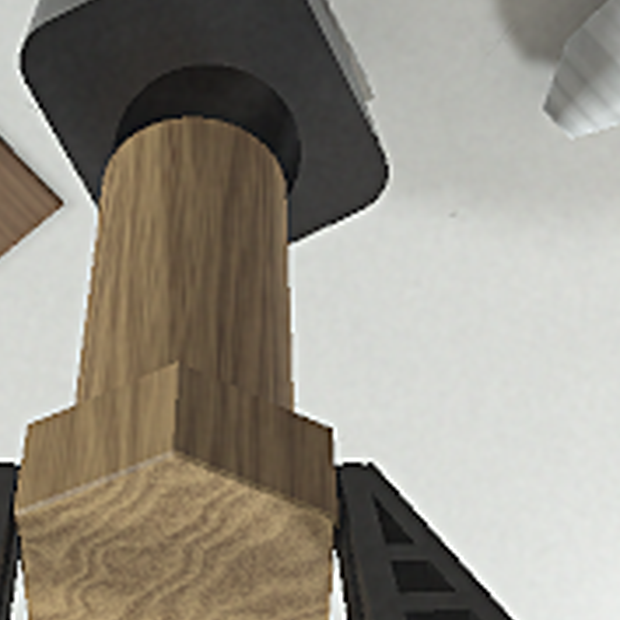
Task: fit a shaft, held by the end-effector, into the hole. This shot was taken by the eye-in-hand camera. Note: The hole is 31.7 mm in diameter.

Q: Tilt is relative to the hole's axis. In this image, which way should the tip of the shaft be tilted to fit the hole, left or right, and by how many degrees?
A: Left, 2 degrees

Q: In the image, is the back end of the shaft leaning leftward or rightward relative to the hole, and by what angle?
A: Leftward, 2°

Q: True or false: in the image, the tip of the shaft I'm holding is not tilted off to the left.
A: True

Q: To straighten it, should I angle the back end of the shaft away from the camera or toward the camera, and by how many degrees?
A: Toward the camera, 14 degrees

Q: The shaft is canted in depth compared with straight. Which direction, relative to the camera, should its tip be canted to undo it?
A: Away from the camera

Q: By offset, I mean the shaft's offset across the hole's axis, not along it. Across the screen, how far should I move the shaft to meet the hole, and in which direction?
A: 2.4 mm to the right

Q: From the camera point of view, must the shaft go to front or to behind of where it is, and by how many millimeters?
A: To front, 2.4 mm

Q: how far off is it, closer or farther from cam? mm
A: farther, 2.4 mm
